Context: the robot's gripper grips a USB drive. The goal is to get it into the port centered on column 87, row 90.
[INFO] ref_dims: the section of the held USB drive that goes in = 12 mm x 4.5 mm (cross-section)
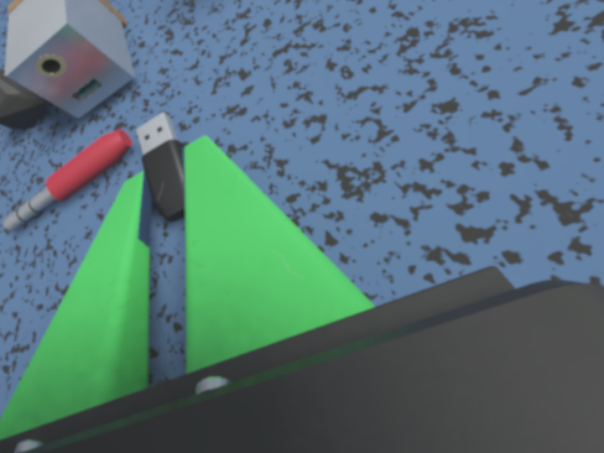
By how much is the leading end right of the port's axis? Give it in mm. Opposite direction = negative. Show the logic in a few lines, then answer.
Leading end at [152, 122], port at [87, 90]
Gap along the axis ≈ 29.0 mm
Pushed straight in, it lands at [138, 68]
Its miss has a component of 54.6 px right
Scale that way ≈ 2.52 px/mm
Offset = 54.6 / 2.52 = 21.7 mm
=> 21.7
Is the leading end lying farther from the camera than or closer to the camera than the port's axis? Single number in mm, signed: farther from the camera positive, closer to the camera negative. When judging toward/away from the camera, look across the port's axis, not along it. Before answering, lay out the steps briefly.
Leading end at [152, 122], port at [87, 90]
Gap along the axis ≈ 29.0 mm
Pushed straight in, it lands at [138, 68]
Its miss has a component of 12.4 px closer to the camera
Scale that way ≈ 1.87 px/mm
Offset = 12.4 / 1.87 = 6.6 mm
=> -6.6
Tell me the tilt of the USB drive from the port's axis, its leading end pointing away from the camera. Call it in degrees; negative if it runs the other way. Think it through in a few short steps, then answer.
Leading end at [152, 122]
30 mm back along its center line: [177, 199]
If it were straight, that would be at [172, 197]
The difference has a component of 3.8 px farther from the camera
At about 1.62 px/mm, that's 3.8 / 1.62 = 2.3 mm
Its tail end leans asin(2.3 / 30) = 4° that way, so its leading end points closer to the camera
=> -4
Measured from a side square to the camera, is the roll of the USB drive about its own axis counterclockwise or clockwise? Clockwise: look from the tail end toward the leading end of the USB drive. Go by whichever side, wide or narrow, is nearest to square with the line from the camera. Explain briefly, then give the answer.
Across its leading end, its midline runs from [139, 131] to [166, 114]
Square to the camera, that would run from [136, 127] to [169, 117]
So it's rolled about 24° counterclockwise
=> counterclockwise
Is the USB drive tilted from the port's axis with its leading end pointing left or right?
left
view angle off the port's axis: 43°
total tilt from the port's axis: 5°
